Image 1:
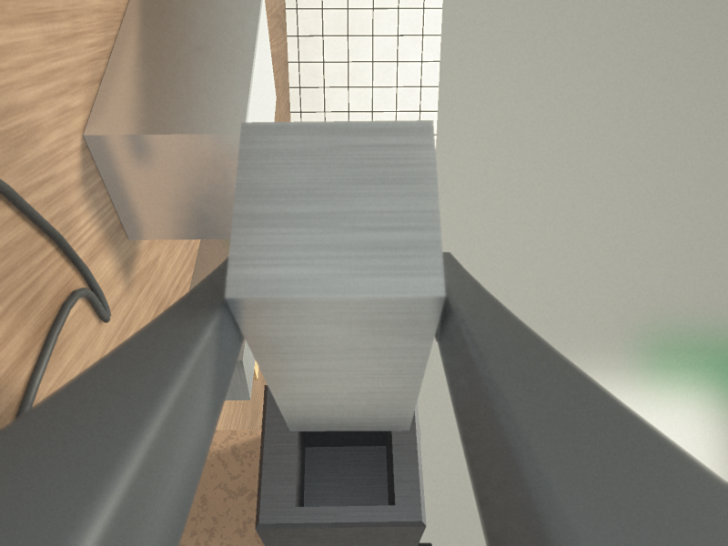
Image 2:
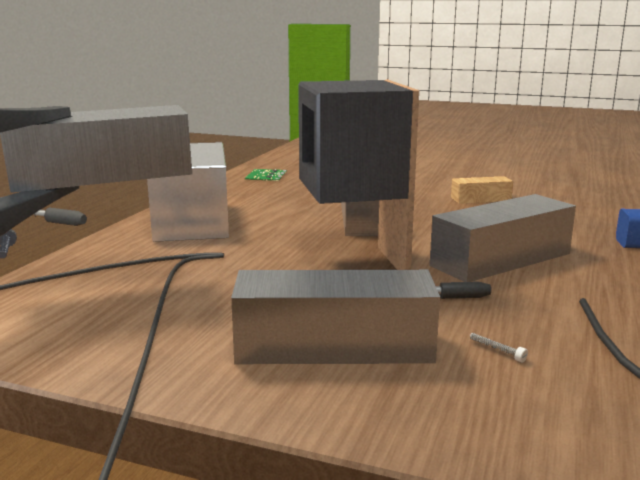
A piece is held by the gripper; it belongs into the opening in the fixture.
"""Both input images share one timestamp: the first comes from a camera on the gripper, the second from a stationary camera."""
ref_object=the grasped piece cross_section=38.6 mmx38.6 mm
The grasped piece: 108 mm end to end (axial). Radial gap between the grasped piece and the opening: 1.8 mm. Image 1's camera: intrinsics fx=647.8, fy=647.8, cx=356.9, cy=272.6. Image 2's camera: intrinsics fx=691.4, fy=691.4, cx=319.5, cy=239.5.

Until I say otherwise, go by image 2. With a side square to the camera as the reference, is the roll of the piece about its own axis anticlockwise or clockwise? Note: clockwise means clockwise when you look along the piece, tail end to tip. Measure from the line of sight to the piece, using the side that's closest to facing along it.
clockwise

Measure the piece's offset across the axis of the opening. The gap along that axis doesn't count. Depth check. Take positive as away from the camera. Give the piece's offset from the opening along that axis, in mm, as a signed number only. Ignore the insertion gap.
+3

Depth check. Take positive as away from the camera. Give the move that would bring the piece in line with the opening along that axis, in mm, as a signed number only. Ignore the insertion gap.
-3

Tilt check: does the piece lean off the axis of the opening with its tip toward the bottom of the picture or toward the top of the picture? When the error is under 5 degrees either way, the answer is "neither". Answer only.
neither

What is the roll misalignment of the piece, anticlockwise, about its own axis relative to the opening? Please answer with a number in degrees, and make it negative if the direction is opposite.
-1

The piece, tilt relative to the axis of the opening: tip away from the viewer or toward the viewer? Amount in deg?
7 degrees away

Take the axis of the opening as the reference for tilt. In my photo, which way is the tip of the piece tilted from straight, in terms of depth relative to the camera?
Away from the camera
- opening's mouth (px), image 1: (345, 456)
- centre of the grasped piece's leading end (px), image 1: (349, 373)
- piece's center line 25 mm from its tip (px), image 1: (347, 348)
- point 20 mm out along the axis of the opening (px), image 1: (344, 441)
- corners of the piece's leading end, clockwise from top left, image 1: (294, 320), (405, 319), (409, 430), (290, 431)
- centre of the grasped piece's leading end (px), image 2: (185, 138)
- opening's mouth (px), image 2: (308, 138)
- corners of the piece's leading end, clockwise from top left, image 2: (178, 104), (187, 114), (192, 174), (183, 161)
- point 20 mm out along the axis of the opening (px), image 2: (278, 139)
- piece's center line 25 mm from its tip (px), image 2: (146, 142)
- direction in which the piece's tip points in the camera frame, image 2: [0.94, -0.13, 0.31]
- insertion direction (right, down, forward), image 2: [0.98, -0.07, 0.20]
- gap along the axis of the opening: 81 mm
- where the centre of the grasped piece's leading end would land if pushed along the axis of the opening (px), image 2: (307, 134)
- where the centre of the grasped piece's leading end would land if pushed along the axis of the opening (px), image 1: (350, 449)

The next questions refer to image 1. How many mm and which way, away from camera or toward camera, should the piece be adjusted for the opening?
3 mm toward the camera.

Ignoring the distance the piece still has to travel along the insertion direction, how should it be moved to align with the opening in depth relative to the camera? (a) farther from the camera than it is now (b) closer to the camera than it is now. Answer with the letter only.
b
